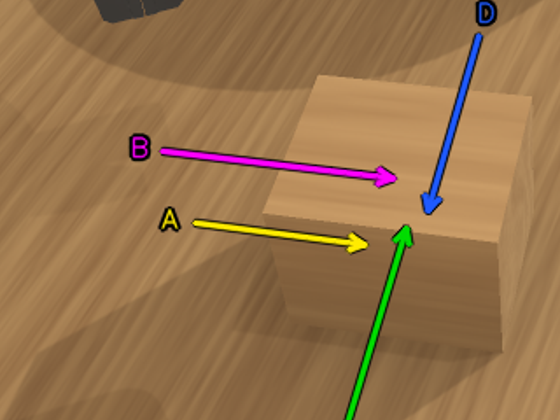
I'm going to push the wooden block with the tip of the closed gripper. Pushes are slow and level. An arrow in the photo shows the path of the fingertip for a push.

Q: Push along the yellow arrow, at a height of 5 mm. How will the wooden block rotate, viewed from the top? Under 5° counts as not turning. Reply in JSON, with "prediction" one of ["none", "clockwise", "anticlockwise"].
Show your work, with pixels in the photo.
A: The push goes from (195, 223) to (364, 244).
In the photo, it goes mostly right.
The center of mass is at (409, 211). Projected to the push's height, it's at (413, 250).
The push's line passes through the center of mass.
Pushing right, through the center of mass, slides it with almost no turn.
Answer: {"prediction": "none"}
